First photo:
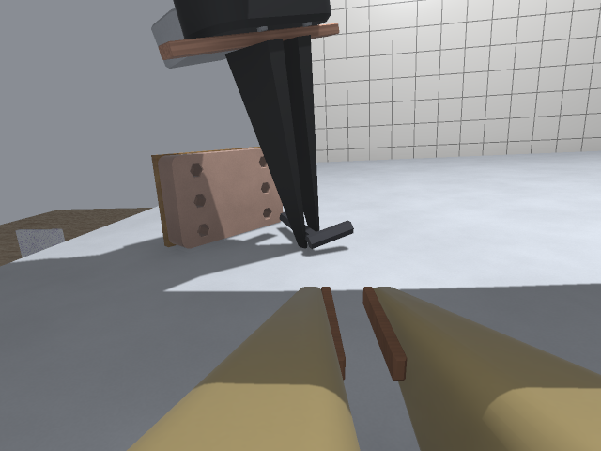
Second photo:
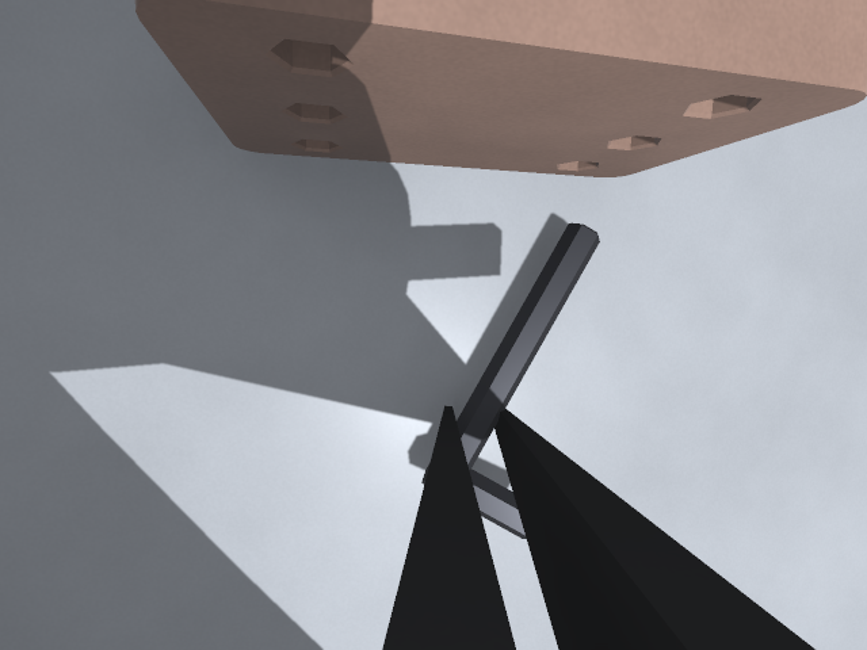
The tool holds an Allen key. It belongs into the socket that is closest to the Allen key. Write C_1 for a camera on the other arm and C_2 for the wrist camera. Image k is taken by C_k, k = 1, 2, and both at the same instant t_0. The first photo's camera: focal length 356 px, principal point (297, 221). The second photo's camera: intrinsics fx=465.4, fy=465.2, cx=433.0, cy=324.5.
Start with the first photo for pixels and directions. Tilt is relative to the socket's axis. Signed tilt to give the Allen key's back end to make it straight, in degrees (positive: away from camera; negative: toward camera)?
+27.9°
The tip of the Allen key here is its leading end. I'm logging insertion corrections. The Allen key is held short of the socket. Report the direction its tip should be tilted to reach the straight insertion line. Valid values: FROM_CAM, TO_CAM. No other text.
TO_CAM
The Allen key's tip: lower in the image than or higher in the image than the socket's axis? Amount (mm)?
Lower, 1 mm
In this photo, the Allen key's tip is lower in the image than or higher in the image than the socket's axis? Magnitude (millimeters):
Lower, 1 mm
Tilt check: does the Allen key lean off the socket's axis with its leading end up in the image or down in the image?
Up
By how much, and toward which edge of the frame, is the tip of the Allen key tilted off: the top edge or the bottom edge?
8.9° toward the top edge
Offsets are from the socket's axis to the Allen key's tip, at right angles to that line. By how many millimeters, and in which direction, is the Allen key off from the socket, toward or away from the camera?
5 mm away from the camera
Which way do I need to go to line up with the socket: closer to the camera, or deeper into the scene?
Closer to the camera.
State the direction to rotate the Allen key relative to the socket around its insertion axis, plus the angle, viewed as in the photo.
clockwise, 12.7°
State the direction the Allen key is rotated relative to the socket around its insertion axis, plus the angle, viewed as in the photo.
counterclockwise, 12.7°
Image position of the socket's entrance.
(267, 213)
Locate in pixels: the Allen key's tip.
(284, 216)
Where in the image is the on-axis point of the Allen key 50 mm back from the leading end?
(304, 231)
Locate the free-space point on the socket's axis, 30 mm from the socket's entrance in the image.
(293, 217)
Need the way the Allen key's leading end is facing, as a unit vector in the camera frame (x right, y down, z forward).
[-0.31, -0.21, 0.93]
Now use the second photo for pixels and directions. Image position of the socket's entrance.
(577, 166)
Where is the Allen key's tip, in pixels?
(585, 230)
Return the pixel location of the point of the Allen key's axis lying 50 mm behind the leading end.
(488, 401)
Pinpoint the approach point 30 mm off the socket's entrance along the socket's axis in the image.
(571, 289)
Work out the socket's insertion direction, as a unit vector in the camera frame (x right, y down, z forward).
[0.02, -0.99, -0.11]
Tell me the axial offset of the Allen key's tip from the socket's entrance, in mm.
15 mm
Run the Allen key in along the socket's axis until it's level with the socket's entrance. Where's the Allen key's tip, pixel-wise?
(588, 169)
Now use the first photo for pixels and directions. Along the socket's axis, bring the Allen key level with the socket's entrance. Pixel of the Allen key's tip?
(271, 214)
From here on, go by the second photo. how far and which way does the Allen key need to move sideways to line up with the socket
3 mm left
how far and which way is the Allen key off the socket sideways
3 mm right
